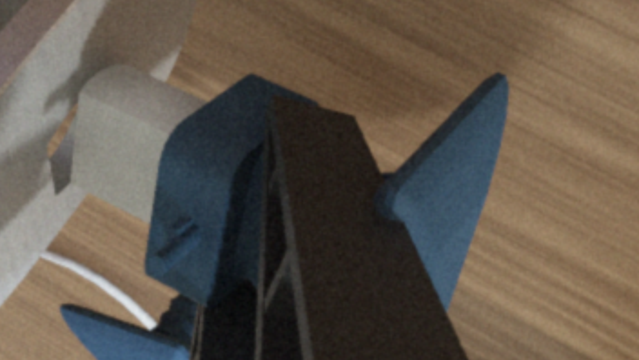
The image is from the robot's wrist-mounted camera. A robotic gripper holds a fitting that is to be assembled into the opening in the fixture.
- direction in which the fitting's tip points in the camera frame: [-0.85, -0.40, 0.34]
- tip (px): (96, 123)
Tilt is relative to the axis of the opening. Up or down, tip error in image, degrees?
Down 4°
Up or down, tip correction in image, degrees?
Up 4°
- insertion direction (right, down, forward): [-0.85, -0.49, 0.17]
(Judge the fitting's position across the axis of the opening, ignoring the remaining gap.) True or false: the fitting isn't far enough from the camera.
True
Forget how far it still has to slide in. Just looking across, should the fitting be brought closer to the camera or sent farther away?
farther away
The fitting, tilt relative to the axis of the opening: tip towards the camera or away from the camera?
away
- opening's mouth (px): (73, 144)
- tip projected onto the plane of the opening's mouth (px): (86, 117)
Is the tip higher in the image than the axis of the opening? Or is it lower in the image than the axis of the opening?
higher
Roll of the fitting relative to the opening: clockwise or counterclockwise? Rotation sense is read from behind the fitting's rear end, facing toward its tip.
clockwise
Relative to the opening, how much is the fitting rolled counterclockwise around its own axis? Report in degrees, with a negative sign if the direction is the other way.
-27
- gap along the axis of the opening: 2 mm
